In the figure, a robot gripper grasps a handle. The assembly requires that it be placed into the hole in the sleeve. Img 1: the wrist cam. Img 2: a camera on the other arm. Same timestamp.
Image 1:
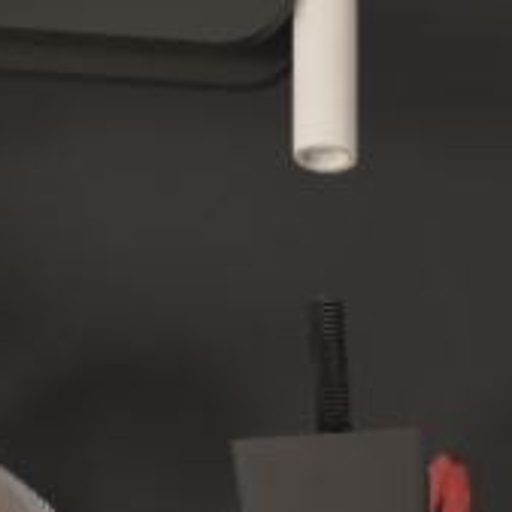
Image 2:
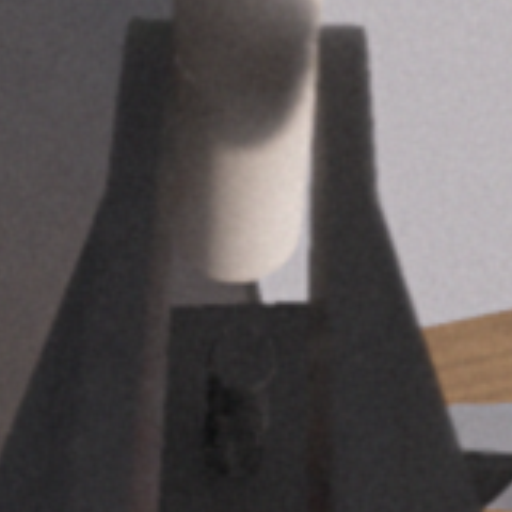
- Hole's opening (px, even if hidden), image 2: x=235, y=223
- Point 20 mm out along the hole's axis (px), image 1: x=325, y=287
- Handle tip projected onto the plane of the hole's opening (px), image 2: x=251, y=223
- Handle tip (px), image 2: x=242, y=357
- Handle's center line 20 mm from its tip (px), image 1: x=334, y=427
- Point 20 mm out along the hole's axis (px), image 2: x=229, y=344
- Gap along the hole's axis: 22.5 mm
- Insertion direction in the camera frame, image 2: [0.04, -0.68, -0.73]
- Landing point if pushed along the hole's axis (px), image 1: x=324, y=154
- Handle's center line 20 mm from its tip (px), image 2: x=234, y=439
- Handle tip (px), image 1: x=324, y=301
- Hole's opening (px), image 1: x=325, y=158
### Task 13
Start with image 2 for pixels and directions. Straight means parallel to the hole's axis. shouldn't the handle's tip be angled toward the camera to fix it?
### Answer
no
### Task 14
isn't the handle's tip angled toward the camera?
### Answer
yes
